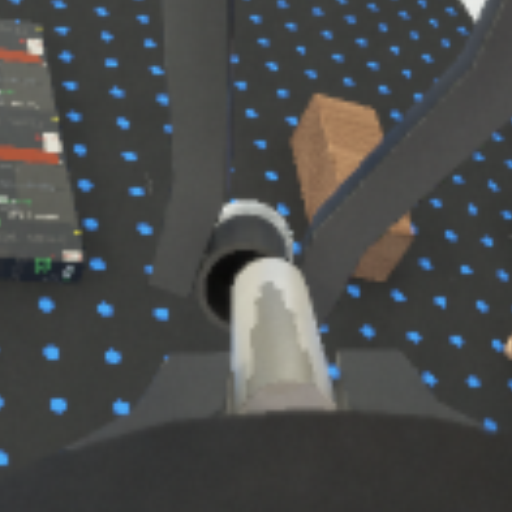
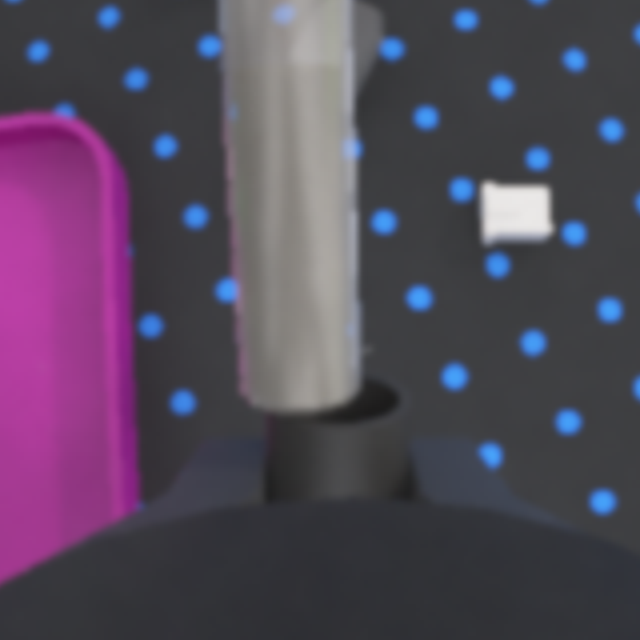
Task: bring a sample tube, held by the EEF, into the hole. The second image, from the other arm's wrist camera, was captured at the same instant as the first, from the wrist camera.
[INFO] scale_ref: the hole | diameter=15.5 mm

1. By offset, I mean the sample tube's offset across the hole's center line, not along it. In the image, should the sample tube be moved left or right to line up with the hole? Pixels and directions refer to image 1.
Left
